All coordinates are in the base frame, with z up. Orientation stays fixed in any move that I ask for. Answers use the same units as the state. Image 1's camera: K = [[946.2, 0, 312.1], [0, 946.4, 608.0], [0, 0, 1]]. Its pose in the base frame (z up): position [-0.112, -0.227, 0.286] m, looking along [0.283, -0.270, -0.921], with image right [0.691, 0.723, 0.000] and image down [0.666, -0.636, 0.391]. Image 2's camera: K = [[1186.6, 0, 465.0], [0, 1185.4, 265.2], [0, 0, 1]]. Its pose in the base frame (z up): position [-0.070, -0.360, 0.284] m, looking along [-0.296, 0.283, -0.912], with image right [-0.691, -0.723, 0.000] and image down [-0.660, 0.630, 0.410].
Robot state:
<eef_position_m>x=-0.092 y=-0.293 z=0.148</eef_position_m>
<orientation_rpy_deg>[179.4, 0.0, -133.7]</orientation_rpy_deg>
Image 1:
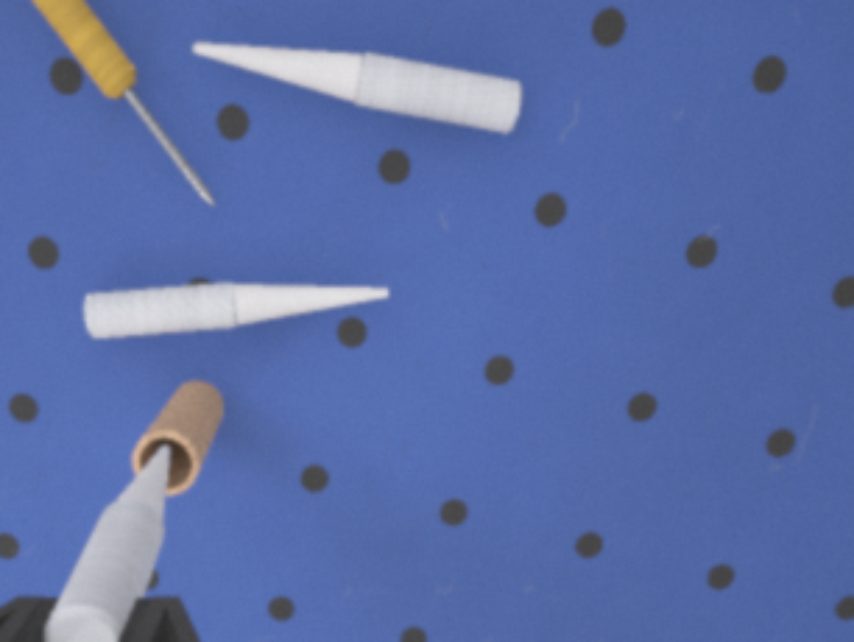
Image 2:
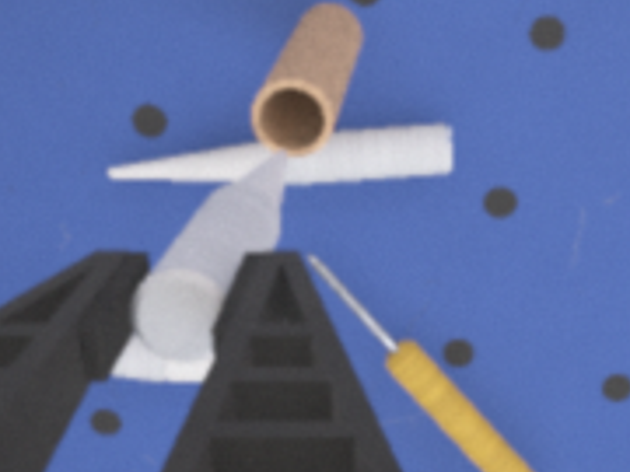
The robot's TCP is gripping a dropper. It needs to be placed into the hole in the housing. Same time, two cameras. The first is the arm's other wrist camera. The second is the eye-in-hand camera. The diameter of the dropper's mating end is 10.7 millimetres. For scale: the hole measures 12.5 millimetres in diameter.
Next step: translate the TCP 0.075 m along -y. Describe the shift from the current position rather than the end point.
x=0.000 y=-0.075 z=0.000
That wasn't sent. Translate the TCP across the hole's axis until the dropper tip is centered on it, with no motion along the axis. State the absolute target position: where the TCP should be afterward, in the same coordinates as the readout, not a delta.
x=-0.089 y=-0.297 z=0.148
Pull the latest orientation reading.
[179.4, 0.0, -133.7]
